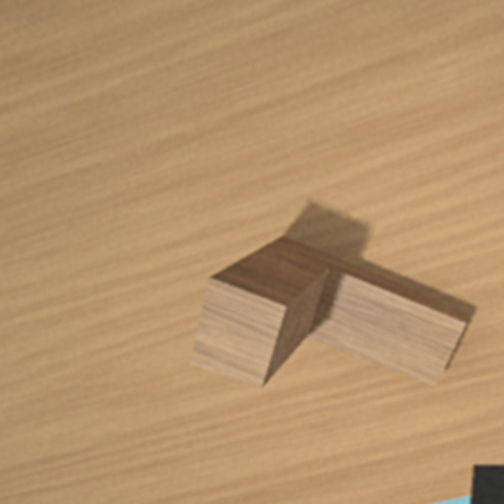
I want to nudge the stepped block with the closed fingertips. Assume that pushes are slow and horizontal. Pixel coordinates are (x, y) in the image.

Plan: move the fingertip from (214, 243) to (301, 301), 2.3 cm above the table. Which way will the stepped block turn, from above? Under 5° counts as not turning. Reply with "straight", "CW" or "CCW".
straight
